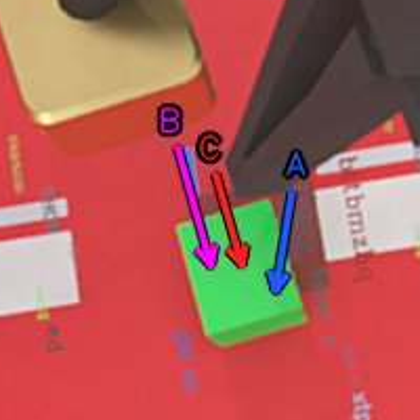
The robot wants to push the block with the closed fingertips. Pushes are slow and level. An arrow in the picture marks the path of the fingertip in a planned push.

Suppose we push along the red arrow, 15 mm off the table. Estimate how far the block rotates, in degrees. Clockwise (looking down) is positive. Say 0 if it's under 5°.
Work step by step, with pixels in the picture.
The push goes from (216, 175) to (241, 264).
In the picture, it goes mostly down.
The center of mass is at (244, 275).
The push's line passes through the center of mass.
Pushing down, through the center of mass, slides it with almost no turn.
Answer: 0
